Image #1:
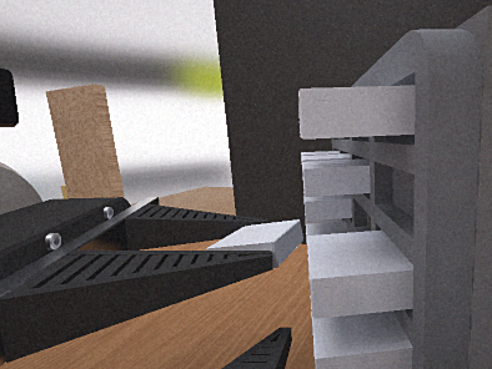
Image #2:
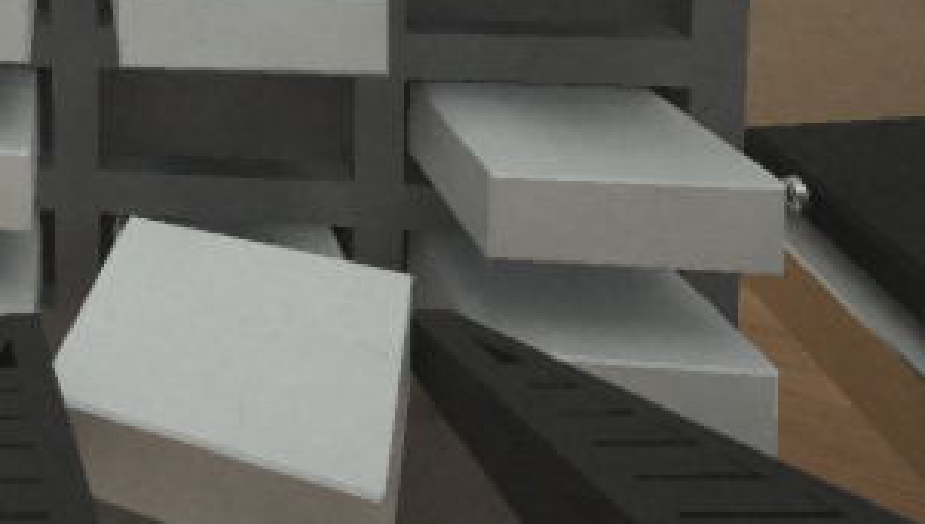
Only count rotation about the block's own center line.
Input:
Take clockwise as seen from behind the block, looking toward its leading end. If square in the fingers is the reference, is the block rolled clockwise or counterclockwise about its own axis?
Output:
counterclockwise
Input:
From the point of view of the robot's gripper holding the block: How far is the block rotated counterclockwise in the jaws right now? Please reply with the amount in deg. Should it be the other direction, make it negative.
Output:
+5
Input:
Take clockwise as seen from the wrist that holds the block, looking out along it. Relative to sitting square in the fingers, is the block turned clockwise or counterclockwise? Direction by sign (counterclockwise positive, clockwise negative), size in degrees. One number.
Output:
+5
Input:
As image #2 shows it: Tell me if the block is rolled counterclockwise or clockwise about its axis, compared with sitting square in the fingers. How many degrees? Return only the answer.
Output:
counterclockwise, 5°
